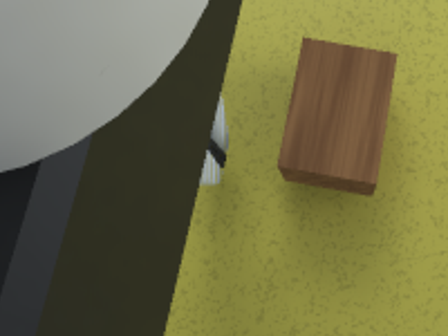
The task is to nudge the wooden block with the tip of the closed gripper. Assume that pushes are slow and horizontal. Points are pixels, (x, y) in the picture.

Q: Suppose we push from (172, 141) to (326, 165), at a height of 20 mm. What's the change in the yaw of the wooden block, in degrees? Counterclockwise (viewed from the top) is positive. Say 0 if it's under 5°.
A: 31
